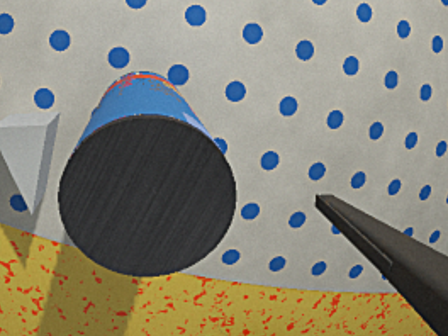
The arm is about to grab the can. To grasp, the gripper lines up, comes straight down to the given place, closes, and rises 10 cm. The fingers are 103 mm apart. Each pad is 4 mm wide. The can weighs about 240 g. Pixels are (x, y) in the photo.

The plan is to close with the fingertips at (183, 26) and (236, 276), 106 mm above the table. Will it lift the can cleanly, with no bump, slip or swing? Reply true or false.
false
